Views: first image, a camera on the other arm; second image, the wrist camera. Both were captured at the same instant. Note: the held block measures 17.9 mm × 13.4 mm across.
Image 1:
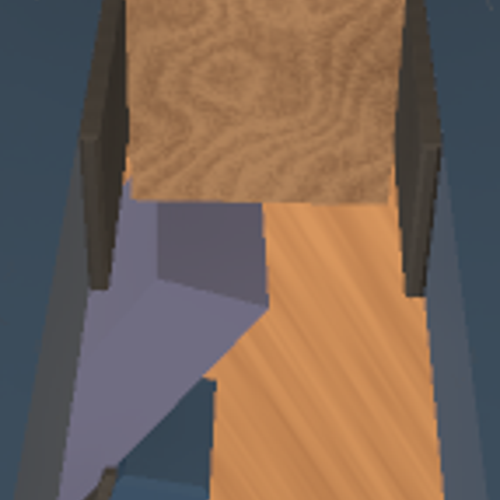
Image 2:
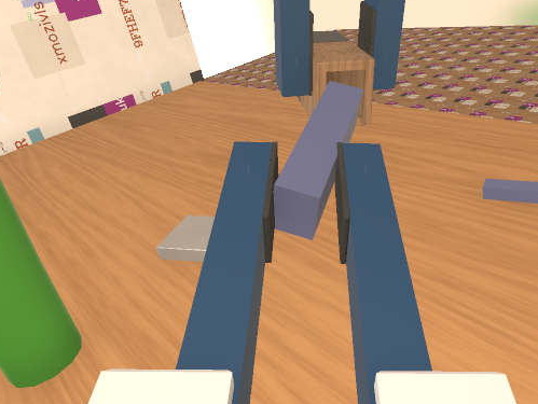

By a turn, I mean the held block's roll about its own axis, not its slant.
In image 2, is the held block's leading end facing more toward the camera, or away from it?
away
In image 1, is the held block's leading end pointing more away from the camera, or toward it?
toward
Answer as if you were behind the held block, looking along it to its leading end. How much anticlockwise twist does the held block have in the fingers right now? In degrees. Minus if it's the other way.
-6
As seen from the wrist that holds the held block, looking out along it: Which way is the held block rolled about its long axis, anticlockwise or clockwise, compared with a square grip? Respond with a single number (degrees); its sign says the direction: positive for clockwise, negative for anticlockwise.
6
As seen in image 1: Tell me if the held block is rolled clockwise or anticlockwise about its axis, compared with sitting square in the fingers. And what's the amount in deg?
6° anticlockwise
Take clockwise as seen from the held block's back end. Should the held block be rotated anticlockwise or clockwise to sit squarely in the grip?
anticlockwise
